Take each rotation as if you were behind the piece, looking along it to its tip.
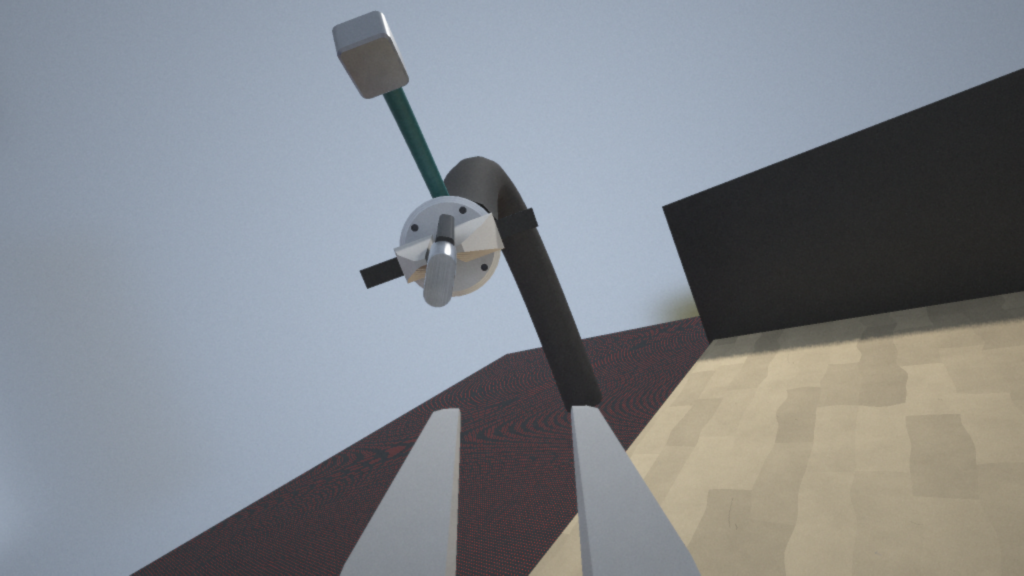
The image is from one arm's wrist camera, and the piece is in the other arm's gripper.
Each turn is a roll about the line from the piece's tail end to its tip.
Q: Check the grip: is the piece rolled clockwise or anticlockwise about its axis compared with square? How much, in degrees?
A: Anticlockwise, 30.6°
